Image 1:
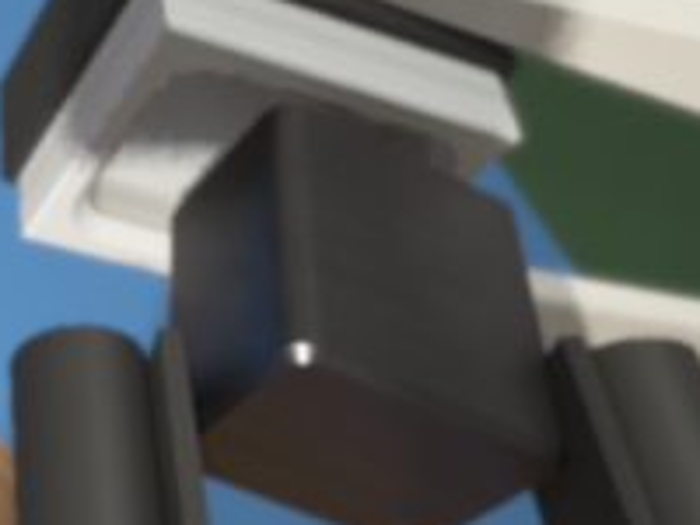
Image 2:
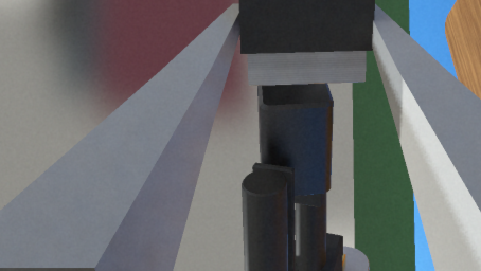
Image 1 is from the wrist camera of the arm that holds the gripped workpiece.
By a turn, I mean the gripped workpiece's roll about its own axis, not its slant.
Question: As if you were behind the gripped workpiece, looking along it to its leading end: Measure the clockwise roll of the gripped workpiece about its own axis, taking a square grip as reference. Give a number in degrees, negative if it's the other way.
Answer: 22
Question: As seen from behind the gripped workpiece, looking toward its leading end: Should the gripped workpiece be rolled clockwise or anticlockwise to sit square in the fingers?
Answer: anticlockwise
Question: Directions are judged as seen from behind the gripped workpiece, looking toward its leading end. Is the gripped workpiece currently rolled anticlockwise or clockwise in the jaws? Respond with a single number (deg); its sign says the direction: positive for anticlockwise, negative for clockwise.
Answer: -22
